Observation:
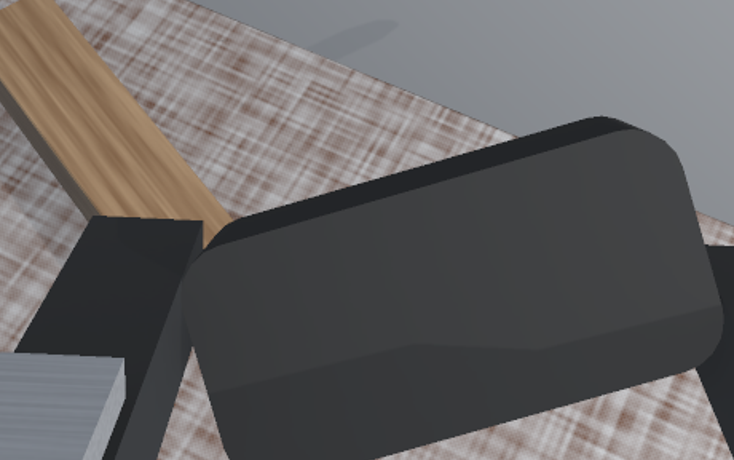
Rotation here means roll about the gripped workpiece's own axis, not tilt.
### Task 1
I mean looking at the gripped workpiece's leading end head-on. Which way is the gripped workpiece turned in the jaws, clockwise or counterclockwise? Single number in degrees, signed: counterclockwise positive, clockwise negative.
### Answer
-19
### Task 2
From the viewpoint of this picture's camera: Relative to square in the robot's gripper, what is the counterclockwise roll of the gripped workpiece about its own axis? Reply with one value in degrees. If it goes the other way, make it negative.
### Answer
19
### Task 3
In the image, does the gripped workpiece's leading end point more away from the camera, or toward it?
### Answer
Away
